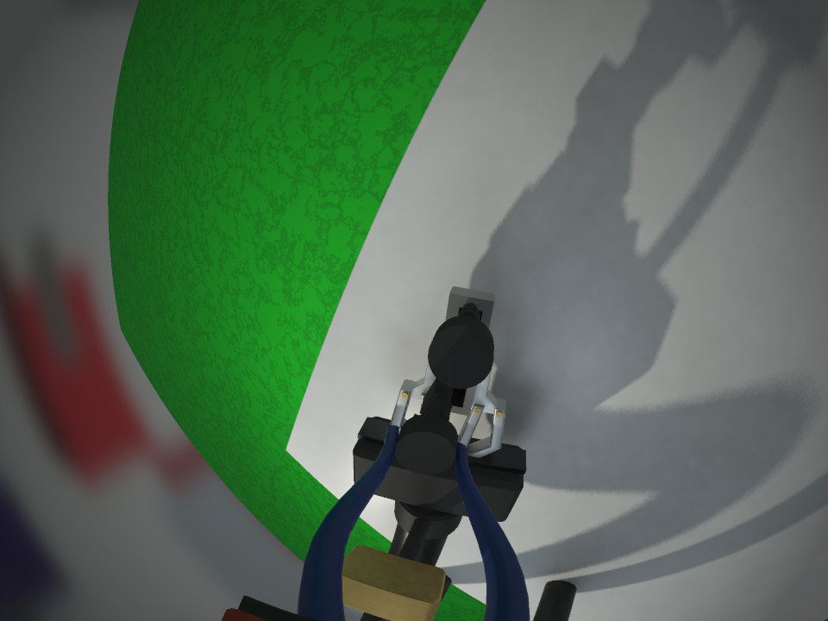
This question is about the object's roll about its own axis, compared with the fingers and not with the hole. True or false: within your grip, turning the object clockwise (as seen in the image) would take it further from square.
True
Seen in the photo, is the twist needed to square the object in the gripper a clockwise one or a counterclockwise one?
It's a counterclockwise twist.
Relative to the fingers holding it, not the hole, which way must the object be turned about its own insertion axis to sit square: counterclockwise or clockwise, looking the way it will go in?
Counterclockwise
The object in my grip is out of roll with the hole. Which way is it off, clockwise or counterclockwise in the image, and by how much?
Clockwise, by 19°.
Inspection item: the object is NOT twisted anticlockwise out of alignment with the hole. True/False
True
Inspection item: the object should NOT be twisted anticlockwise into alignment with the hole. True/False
False
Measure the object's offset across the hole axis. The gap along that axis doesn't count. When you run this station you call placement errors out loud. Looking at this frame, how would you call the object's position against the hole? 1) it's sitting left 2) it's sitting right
1
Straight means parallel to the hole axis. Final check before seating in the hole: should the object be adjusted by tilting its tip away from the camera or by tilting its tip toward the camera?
It should be adjusted by tilting its tip 4° away from the camera.
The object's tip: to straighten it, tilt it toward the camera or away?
Away, by 4°.
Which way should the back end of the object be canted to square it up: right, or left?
It should be canted left.
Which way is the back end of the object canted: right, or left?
It's canted right.
